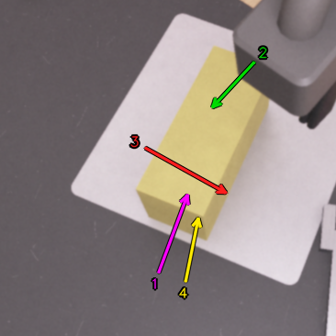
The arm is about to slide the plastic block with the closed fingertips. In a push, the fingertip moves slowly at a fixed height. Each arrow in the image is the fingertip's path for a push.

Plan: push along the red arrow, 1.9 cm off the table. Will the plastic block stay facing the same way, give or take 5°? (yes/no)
no
